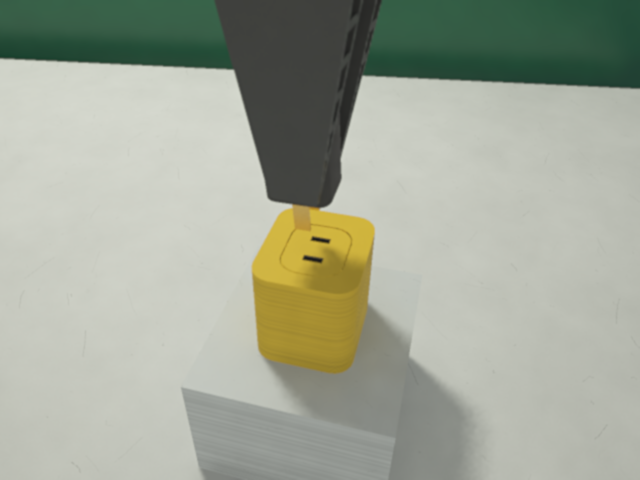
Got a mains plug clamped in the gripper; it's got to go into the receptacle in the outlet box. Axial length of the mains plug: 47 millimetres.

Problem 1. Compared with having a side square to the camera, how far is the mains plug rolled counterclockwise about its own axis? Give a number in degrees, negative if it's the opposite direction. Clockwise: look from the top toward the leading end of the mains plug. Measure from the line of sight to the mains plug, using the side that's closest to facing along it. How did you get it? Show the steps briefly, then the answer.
Across its leading end, its midline runs from [300, 218] to [315, 220]
Square to the camera, that would run from [300, 220] to [315, 218]
So it's rolled about 21° clockwise
Final answer: -21

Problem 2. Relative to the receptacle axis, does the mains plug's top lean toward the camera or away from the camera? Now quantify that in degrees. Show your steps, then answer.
If it were straight, the mains plug would be seen about 54° from end-on
It's seen about 49° from end-on
Its top leans 54 - 49 = 5° toward the camera, so its leading end points away from the camera
Final answer: 5° toward

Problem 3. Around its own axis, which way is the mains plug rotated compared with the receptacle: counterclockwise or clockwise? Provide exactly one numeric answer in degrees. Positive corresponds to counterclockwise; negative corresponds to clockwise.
-2

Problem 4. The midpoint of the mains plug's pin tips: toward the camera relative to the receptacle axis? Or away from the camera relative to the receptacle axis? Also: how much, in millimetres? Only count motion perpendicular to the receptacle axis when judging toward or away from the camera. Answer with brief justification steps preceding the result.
Leading end at [307, 219], receptacle at [316, 249]
Gap along the axis ≈ 12.3 mm
Pushed straight in, it lands at [307, 243]
Its miss has a component of 5.9 px away from the camera
Scale that way ≈ 1.54 px/mm
Offset = 5.9 / 1.54 = 3.8 mm
Final answer: 3.8 mm away
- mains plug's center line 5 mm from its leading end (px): [307, 209]
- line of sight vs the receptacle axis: 51°
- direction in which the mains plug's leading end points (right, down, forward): [0.07, 0.73, 0.68]
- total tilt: 6°
